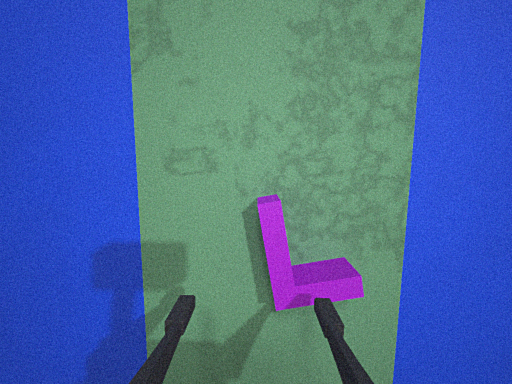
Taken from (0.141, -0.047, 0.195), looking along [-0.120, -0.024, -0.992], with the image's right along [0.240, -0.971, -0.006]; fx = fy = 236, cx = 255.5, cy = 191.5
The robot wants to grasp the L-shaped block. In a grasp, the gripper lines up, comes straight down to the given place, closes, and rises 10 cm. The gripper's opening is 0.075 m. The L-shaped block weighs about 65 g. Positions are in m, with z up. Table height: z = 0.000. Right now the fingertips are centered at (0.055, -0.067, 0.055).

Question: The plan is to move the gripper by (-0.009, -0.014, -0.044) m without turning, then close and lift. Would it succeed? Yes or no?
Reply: No

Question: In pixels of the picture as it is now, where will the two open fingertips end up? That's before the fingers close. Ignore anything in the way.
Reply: (224, 284) and (315, 286)
